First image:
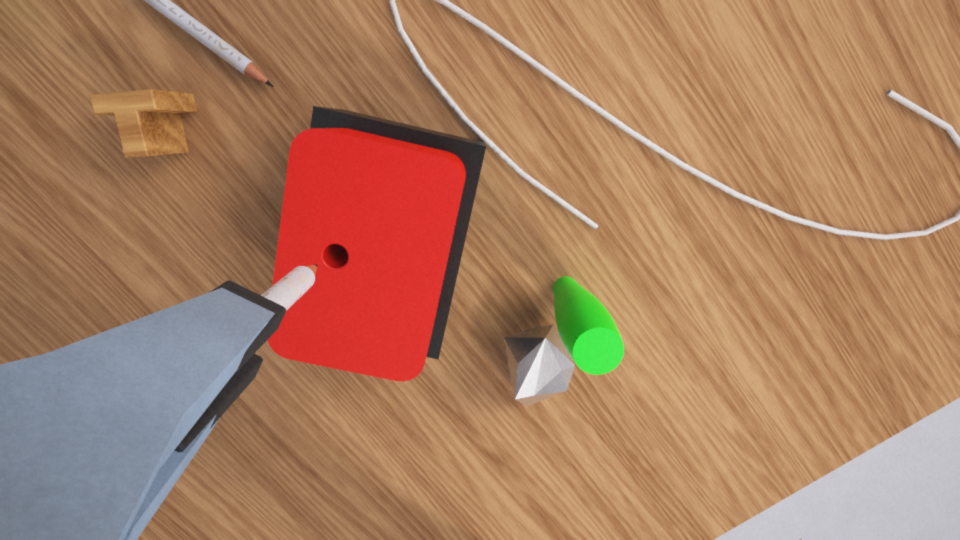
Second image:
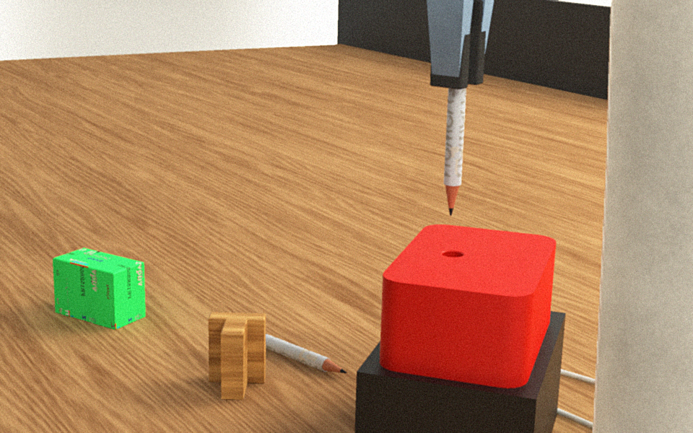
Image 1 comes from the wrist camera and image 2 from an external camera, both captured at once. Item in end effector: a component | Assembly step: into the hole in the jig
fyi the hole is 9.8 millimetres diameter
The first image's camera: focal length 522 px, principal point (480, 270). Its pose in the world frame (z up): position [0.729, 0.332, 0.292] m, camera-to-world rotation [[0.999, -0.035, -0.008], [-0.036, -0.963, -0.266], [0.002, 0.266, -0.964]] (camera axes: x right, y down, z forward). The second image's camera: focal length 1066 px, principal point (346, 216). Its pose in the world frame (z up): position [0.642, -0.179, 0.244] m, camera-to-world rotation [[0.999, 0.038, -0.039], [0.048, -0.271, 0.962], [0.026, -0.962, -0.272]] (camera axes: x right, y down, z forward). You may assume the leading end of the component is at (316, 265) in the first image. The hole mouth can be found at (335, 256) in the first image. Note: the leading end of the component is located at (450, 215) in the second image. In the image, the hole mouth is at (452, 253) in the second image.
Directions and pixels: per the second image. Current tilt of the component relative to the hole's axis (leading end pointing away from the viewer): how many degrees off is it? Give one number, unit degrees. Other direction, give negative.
1

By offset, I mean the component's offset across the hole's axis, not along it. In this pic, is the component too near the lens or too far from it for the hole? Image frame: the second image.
Too far

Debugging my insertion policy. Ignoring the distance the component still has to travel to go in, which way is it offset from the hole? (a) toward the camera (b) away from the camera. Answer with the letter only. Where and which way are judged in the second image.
b

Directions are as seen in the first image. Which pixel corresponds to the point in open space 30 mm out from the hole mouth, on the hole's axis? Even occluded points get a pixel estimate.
(311, 278)

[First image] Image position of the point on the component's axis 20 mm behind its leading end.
(297, 282)

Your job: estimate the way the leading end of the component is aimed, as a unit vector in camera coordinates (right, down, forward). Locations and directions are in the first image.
[0.00, -0.28, 0.96]

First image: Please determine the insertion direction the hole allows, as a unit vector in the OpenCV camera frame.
[0.00, -0.27, 0.96]

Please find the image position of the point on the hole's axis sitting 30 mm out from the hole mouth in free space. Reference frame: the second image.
(456, 189)

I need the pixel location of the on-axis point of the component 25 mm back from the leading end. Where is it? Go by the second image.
(453, 161)

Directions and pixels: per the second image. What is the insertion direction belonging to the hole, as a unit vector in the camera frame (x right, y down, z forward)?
[-0.03, 0.96, 0.27]

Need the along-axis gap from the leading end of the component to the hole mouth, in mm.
18

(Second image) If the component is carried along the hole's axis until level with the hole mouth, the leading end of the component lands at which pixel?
(448, 252)

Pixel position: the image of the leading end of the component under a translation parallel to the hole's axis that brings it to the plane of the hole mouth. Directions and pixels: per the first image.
(330, 253)

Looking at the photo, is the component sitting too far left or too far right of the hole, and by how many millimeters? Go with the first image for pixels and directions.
Too far left, 2 mm

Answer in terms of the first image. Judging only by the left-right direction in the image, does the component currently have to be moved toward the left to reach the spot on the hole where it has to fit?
No
